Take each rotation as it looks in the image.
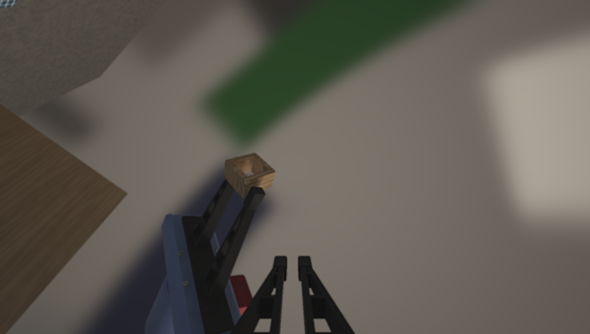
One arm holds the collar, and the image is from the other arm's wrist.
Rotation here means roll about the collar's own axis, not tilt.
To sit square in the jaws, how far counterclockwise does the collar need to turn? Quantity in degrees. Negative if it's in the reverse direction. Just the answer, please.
-15
